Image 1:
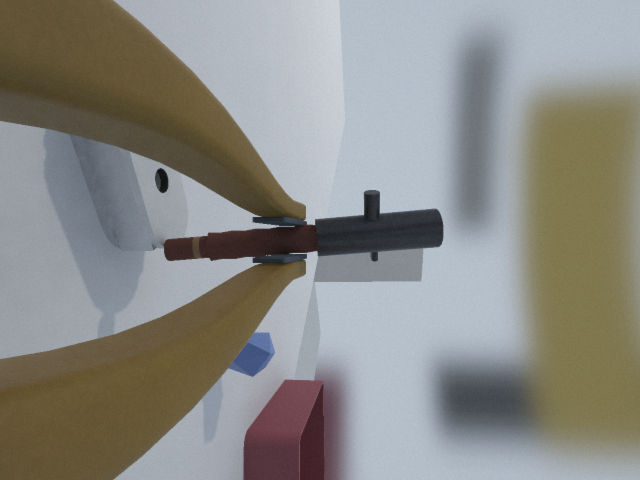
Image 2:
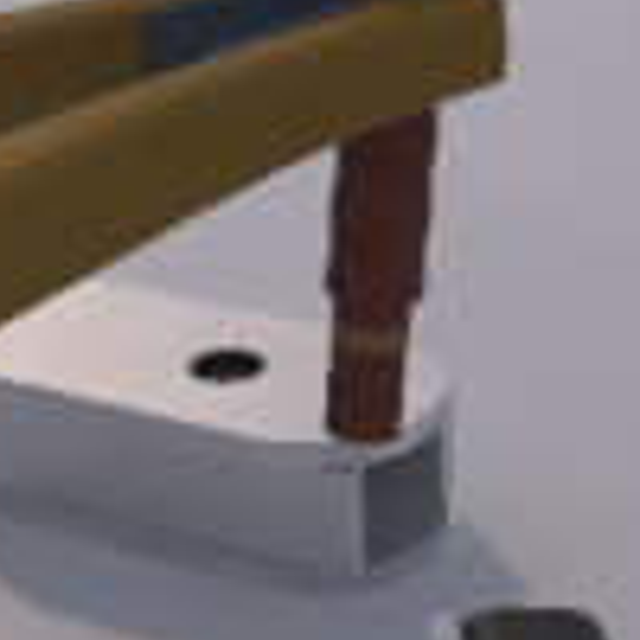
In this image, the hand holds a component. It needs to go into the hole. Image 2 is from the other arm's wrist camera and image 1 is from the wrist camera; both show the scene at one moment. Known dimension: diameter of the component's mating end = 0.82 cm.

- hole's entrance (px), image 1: [162, 180]
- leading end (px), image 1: [167, 250]
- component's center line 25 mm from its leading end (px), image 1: [236, 244]
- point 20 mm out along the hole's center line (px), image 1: [214, 178]
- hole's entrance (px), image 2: [227, 365]
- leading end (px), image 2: [361, 433]
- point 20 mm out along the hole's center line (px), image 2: [218, 203]
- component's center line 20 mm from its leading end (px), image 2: [377, 251]
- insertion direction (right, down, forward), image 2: [0.08, 0.91, 0.41]
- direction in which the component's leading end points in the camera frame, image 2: [-0.05, 0.96, 0.27]
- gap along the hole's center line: 1.3 mm
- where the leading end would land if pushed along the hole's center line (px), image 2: [362, 444]
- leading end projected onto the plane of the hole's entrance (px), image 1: [164, 250]
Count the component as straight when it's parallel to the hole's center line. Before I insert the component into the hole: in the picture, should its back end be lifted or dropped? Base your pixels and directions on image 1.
Dropped
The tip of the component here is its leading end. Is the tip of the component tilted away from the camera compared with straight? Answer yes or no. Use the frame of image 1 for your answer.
no
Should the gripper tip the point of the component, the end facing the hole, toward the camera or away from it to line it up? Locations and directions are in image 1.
Away from it
